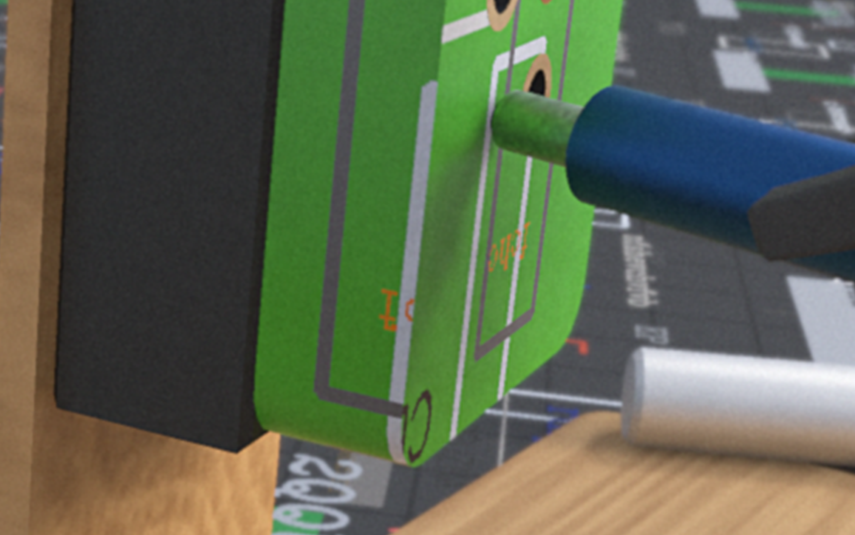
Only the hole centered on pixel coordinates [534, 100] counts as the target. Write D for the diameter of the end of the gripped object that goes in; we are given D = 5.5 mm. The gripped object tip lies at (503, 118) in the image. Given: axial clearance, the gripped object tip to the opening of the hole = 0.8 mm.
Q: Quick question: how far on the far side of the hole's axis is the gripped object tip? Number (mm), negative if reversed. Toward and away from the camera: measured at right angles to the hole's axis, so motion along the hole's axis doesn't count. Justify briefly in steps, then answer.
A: Tip at (503, 118), hole at (534, 100)
Gap along the axis ≈ 0.8 mm
Pushed straight in, it lands at (495, 116)
Its miss has a component of 35.5 px toward the camera
Scale that way ≈ 3.28 px/mm
Offset = 35.5 / 3.28 = 10.8 mm
=> -10.8

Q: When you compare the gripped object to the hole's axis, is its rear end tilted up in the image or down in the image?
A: Down

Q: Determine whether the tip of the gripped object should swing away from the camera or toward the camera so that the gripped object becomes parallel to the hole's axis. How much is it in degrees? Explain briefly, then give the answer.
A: If it were straight, the gripped object would be seen about 72° from end-on
It's seen about 54° from end-on
Its rear end leans 72 - 54 = 18° toward the camera, so its tip points away from the camera
=> Toward, 18°

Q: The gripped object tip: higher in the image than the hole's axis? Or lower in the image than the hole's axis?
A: Lower

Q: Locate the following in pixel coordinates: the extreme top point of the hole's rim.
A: (540, 68)

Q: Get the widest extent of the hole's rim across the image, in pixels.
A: 64 px

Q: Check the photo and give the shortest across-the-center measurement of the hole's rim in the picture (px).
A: 19 px

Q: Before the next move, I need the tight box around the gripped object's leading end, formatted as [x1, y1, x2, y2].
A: [490, 97, 517, 138]

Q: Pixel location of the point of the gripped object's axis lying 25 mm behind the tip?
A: (741, 183)

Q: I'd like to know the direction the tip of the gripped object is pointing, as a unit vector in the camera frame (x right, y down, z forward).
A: [-0.67, -0.30, 0.68]
